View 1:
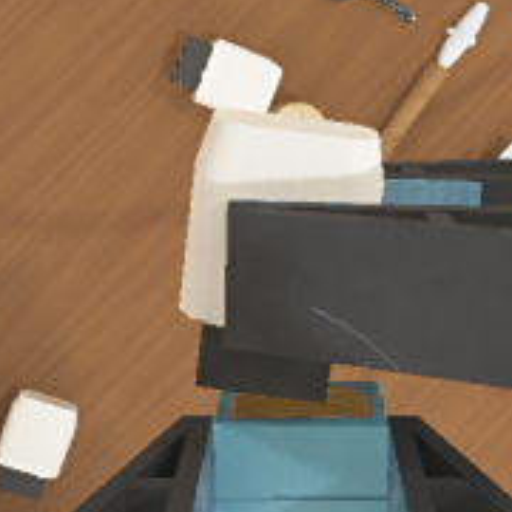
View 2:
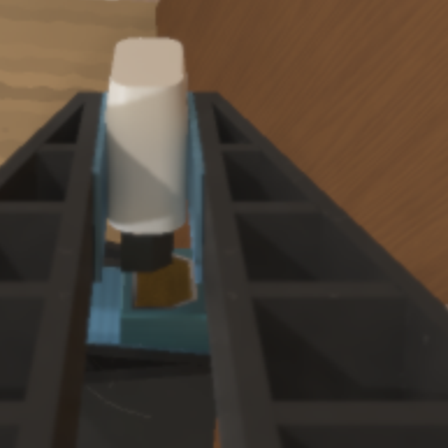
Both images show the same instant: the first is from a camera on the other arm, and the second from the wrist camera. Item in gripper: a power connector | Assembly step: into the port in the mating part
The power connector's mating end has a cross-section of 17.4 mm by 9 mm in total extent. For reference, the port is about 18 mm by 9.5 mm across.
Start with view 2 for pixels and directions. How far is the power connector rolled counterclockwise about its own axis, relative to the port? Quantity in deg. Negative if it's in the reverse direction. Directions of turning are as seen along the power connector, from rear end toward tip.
-2
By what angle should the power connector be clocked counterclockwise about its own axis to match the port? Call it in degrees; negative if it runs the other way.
+2
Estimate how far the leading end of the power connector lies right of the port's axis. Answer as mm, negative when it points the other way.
-3
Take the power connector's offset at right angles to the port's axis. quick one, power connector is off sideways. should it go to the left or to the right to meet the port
to the right
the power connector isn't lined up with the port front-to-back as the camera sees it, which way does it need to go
forward, toward the camera
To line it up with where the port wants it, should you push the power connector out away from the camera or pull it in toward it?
Pull in
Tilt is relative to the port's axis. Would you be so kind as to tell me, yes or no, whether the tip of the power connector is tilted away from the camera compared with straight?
Yes
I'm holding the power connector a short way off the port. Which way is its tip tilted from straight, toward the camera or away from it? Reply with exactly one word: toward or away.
away
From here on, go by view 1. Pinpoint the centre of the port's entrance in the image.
(300, 401)
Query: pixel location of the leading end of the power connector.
(261, 382)
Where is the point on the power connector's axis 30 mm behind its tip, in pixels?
(290, 168)
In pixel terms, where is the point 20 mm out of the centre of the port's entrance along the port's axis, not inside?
(300, 263)
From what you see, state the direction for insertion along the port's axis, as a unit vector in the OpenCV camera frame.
[0.00, 0.97, 0.25]
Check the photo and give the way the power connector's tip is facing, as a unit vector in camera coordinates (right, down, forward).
[-0.13, 0.96, 0.25]
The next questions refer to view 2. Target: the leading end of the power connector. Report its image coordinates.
(148, 243)
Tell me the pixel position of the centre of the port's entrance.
(163, 279)
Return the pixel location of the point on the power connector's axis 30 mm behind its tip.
(148, 92)
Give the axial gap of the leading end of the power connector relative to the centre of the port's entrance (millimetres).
4 mm
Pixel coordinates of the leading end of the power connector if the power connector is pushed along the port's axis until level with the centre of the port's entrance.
(148, 264)
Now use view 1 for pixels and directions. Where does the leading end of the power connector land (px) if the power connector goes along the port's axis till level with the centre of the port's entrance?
(261, 409)
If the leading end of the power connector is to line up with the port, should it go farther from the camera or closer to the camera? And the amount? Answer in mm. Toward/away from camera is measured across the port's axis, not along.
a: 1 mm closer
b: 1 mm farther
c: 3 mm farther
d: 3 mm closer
c
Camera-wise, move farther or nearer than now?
Farther
